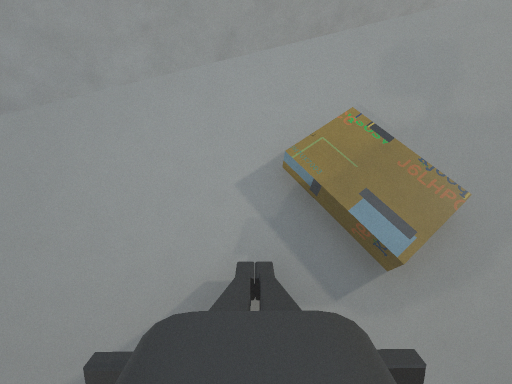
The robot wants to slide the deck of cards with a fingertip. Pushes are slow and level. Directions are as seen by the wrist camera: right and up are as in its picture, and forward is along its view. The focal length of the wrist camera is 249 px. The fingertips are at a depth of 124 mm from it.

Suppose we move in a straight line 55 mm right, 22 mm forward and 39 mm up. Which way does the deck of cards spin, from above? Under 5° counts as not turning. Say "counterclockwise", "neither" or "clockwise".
neither

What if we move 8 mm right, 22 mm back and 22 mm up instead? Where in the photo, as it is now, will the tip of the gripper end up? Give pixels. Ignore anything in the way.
(273, 235)

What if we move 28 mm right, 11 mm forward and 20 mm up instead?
(306, 227)
